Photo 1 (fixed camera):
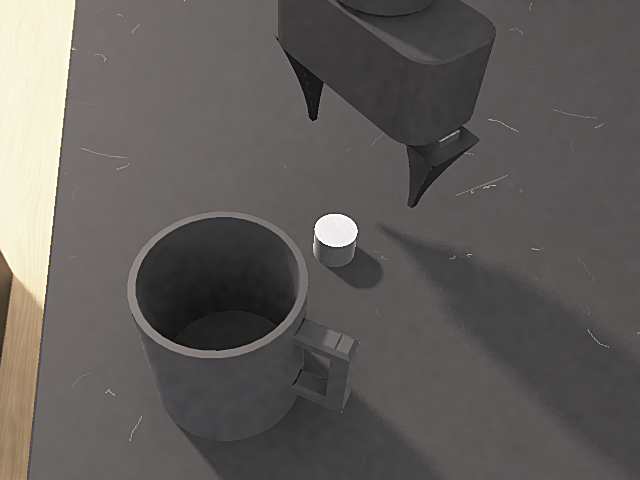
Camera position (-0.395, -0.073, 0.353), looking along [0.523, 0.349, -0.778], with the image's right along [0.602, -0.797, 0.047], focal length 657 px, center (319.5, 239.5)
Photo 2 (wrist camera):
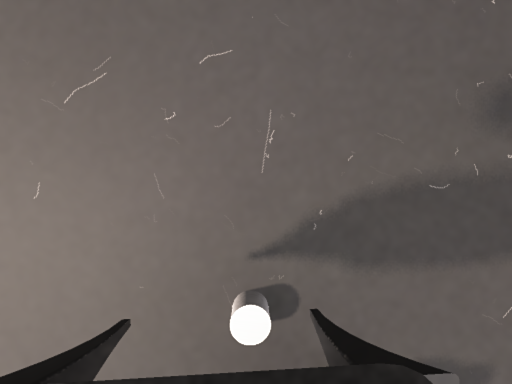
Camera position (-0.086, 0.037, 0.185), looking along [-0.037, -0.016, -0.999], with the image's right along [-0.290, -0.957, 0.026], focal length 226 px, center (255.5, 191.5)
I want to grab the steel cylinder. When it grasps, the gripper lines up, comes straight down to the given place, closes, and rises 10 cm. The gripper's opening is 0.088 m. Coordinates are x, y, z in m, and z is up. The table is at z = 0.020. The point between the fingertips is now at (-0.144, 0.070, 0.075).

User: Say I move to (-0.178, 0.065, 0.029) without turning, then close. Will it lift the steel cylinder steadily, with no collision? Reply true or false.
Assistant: true
